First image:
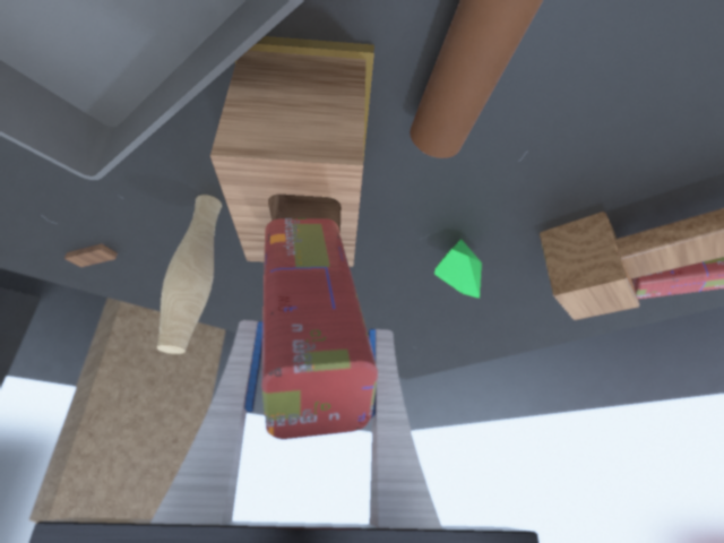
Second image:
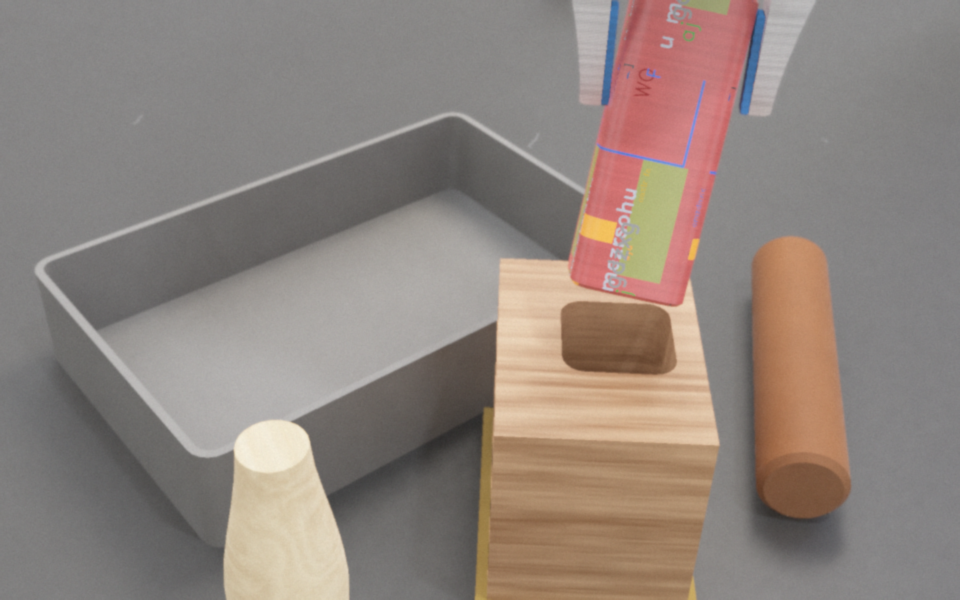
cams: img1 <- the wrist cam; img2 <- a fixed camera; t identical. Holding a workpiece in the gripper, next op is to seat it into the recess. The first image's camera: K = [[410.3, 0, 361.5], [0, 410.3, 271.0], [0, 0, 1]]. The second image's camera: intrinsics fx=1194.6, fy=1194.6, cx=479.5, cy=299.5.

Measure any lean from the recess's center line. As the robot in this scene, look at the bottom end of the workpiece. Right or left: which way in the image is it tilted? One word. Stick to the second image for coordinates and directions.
left
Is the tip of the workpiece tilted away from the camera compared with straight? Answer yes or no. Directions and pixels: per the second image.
no
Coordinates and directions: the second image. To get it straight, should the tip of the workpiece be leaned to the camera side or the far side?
Lean it 27° to the far side.
